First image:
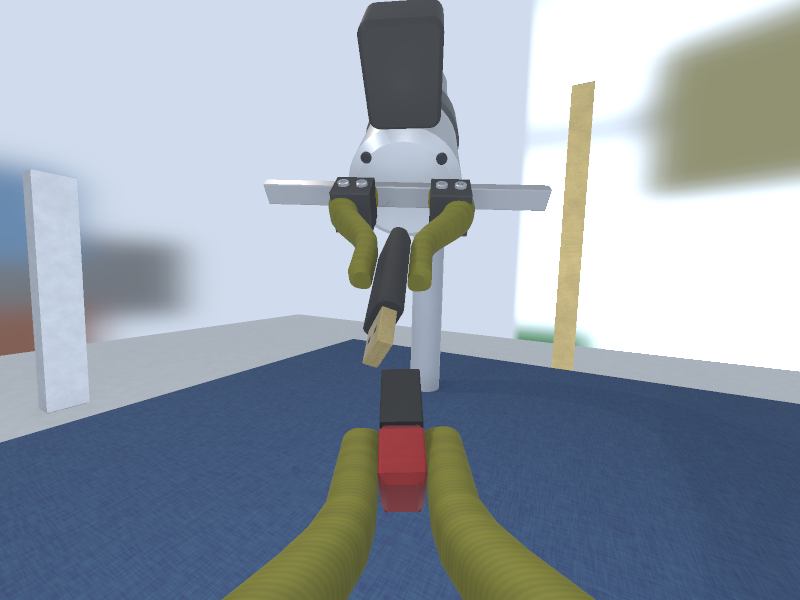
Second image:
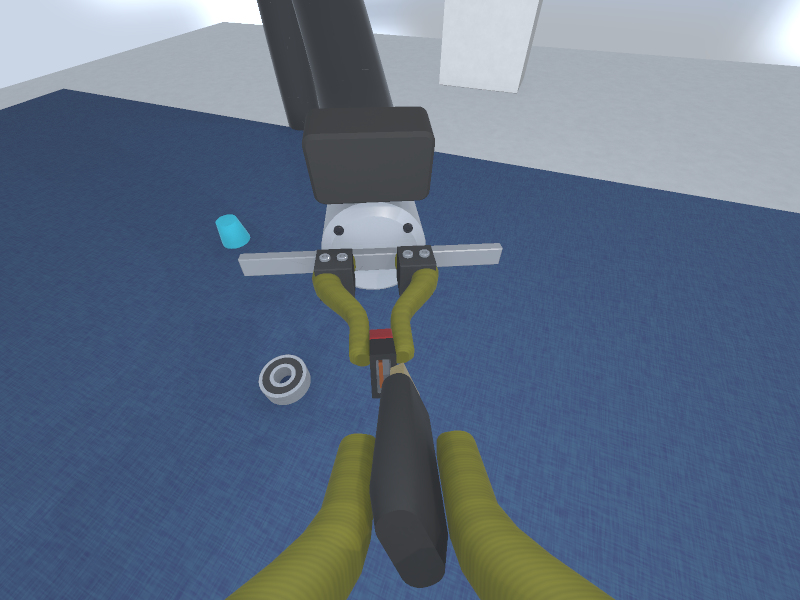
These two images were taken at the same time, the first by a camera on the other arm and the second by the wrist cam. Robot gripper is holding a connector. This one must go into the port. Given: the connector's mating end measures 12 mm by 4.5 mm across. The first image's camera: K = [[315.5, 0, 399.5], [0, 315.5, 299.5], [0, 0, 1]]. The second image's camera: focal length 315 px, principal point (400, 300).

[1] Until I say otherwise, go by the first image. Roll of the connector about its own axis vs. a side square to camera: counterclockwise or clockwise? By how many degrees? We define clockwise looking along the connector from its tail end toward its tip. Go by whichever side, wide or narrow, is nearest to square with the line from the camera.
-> Counterclockwise, 14°
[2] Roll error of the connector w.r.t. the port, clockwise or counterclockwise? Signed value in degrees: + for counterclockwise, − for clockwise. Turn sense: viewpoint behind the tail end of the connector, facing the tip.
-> 23
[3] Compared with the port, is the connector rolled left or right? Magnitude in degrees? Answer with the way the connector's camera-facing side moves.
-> Right, 23°
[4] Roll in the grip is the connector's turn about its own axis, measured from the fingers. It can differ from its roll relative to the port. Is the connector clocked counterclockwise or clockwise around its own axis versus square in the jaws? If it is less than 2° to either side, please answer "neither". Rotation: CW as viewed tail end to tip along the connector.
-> Counterclockwise
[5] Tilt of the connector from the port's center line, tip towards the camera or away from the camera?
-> Away
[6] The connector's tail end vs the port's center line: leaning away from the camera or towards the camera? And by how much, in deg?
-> Towards, 5°
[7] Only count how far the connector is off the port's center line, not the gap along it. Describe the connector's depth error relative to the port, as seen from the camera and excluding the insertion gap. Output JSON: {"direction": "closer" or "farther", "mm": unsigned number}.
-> {"direction": "closer", "mm": 2.6}
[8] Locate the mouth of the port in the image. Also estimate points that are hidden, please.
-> (400, 390)
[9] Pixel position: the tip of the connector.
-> (376, 354)
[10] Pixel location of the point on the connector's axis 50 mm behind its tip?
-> (394, 246)
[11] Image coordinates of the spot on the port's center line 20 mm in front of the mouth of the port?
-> (399, 332)
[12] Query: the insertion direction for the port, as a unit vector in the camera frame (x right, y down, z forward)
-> [0.01, 0.63, -0.78]
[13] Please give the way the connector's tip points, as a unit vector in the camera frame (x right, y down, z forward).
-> [-0.08, 0.69, -0.72]
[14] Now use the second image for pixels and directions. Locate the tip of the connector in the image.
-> (405, 381)
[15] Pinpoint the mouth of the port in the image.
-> (384, 376)
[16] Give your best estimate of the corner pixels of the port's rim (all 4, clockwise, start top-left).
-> (375, 360), (390, 359), (392, 392), (377, 393)
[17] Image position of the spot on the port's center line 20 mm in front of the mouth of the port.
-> (387, 413)
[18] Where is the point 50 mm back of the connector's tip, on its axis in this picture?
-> (410, 533)
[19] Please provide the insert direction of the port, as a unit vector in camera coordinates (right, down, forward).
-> [-0.10, -0.28, 0.96]
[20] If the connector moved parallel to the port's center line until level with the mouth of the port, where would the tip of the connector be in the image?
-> (402, 367)
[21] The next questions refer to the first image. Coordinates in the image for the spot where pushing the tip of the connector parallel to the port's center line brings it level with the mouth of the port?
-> (375, 383)
